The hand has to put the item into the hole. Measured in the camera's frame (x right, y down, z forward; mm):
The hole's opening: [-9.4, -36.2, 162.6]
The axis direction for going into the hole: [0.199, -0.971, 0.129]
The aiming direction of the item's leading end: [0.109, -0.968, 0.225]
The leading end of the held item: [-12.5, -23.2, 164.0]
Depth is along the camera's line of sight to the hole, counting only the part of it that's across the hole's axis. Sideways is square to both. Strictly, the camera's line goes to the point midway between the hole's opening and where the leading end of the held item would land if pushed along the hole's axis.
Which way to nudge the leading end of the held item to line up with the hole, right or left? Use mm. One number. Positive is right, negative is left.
0.1
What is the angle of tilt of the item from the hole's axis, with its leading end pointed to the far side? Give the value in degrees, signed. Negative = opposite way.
6.1
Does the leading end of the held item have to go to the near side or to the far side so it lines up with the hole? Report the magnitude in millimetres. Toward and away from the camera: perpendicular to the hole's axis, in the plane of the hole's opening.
3.2 mm to the near side
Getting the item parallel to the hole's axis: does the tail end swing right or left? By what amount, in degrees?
4.5 degrees left
